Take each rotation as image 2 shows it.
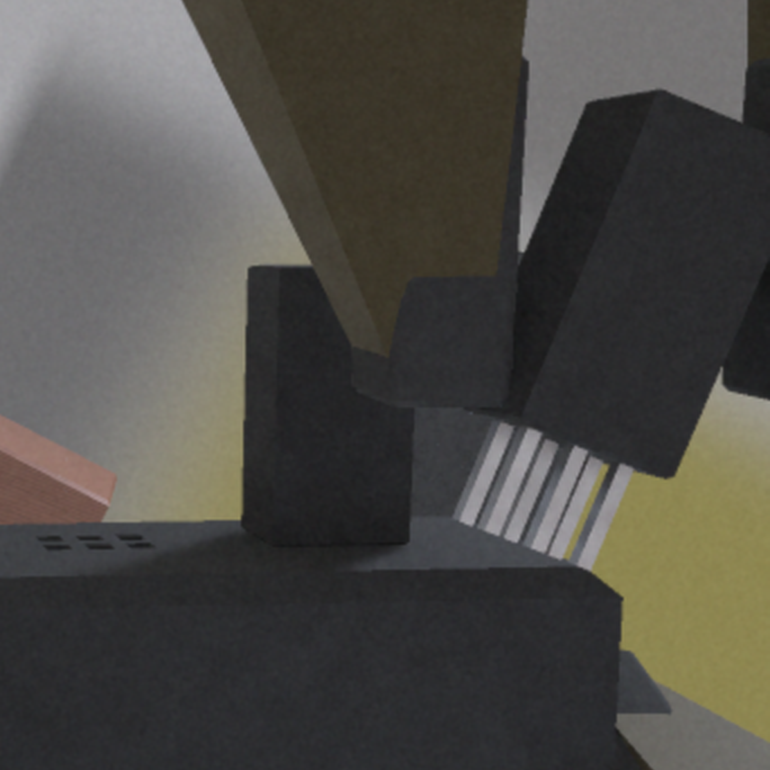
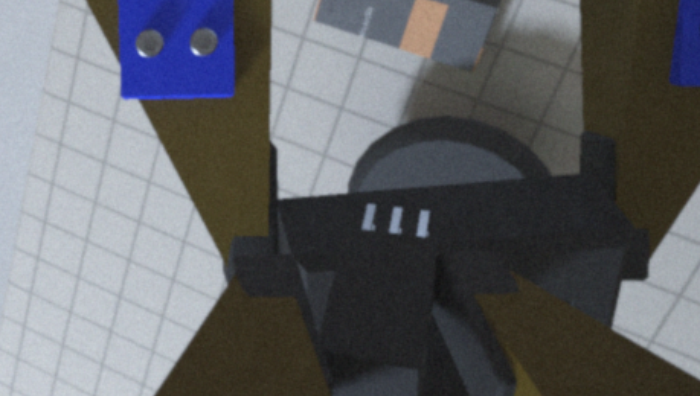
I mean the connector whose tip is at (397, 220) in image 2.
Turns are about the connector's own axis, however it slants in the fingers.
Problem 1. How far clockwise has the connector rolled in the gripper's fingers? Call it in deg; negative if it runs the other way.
-7

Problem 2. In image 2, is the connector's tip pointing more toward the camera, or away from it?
Away
